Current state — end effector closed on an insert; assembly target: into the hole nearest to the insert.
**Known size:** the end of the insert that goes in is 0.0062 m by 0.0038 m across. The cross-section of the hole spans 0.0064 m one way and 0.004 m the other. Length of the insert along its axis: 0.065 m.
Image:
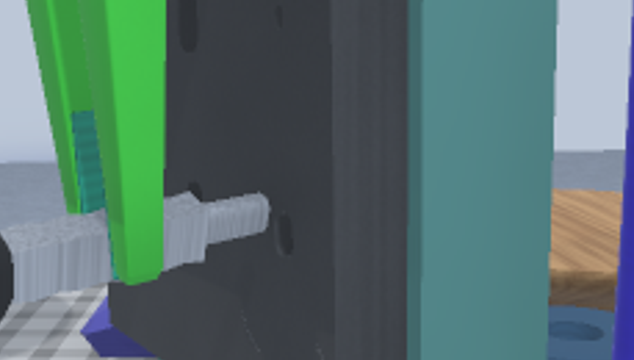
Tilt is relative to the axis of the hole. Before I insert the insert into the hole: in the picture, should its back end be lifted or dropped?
Lifted

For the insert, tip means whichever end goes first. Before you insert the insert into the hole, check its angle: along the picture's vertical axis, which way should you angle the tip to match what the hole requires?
Down

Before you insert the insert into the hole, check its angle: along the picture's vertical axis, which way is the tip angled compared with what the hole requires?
Up

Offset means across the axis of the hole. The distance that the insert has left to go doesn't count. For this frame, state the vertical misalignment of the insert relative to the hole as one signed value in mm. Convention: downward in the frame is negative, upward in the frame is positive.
+3.9 mm

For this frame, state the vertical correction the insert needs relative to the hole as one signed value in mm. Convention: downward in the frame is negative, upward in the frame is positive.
-3.9 mm

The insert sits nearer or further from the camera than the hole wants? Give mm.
Further, 2.1 mm.

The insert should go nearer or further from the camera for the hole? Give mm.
Nearer, 2.1 mm.
